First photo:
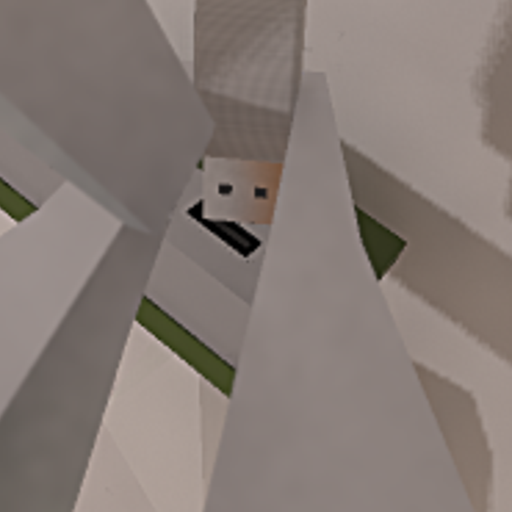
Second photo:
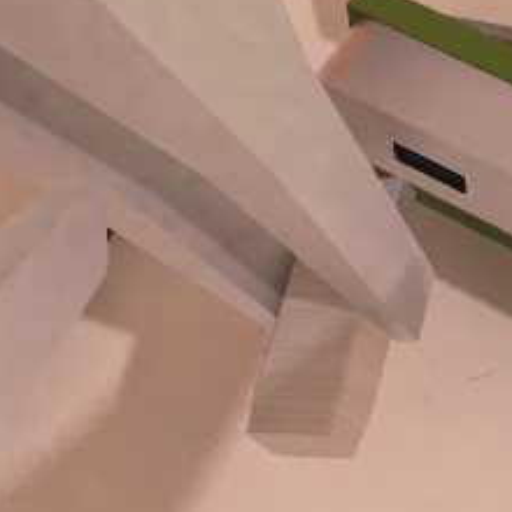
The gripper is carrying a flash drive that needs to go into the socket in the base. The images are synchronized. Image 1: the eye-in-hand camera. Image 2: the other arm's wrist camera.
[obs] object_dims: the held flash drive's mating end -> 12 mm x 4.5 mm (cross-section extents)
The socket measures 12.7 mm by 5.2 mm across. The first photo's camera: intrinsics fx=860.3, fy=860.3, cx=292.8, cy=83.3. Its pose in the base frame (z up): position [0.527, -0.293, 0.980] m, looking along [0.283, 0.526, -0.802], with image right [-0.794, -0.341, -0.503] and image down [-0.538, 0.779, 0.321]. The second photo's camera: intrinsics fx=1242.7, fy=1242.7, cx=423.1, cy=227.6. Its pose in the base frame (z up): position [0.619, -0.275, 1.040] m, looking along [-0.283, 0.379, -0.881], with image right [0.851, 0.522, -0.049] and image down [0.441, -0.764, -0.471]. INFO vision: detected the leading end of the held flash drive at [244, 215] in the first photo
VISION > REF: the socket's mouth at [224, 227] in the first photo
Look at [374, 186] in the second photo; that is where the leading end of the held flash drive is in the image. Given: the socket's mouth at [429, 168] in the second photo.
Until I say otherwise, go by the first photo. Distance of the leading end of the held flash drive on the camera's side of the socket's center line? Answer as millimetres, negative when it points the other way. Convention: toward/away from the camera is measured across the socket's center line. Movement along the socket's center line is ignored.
5.3
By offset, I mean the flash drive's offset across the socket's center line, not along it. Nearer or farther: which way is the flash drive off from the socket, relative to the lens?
Nearer
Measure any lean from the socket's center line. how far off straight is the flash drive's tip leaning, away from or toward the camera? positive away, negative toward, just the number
-5°
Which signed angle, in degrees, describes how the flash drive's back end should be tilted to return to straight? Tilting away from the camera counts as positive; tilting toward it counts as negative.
-5°
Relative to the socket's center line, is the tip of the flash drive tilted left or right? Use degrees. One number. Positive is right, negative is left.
18
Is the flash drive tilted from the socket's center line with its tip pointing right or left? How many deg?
18 deg right
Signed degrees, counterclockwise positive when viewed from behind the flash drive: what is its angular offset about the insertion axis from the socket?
+26
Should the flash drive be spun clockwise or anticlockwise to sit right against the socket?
clockwise
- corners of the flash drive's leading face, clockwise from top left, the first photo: [207, 203], [284, 210], [281, 227], [202, 219]
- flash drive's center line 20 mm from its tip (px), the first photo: [248, 97]
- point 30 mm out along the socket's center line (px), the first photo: [286, 84]
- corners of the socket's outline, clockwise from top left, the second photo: [392, 140], [465, 177], [466, 195], [394, 159]
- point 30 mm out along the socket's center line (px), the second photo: [318, 327]
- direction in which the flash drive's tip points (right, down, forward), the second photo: [0.22, -0.85, 0.47]
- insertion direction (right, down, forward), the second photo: [0.52, -0.76, 0.38]
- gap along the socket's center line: 8.8 mm
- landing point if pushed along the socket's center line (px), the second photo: [406, 142]
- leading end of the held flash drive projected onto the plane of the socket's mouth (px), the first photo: [226, 254]
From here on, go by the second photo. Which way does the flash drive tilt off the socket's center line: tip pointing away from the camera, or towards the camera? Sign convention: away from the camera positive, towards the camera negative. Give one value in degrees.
8
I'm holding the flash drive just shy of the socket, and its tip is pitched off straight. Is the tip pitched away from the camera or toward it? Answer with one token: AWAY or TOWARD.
AWAY
